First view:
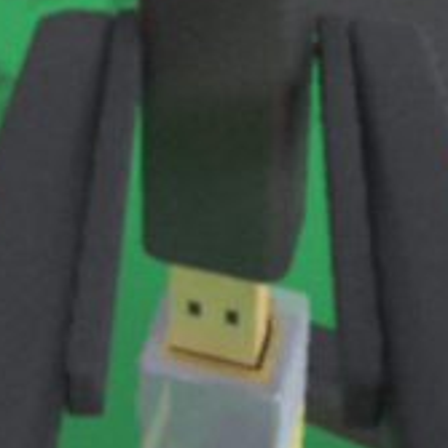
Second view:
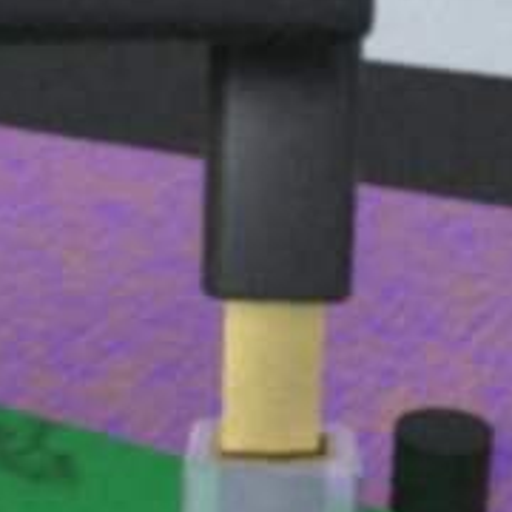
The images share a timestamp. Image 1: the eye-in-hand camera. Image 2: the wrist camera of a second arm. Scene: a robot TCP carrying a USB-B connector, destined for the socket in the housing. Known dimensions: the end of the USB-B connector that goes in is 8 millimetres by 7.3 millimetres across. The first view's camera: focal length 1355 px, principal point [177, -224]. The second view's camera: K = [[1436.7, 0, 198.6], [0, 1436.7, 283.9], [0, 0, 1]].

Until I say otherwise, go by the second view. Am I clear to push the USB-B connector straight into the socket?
Yes. It's lined up and straight, so guide it straight in.
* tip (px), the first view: [222, 327]
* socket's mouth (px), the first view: [225, 327]
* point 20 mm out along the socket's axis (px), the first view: [229, 164]
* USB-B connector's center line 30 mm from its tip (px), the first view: [227, 73]
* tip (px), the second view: [270, 440]
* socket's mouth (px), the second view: [273, 443]
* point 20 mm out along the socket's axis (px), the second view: [283, 185]
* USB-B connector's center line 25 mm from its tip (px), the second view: [282, 116]
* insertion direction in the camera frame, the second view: [-0.03, 0.99, 0.17]
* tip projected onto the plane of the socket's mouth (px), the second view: [270, 442]
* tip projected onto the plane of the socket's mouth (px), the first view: [222, 328]
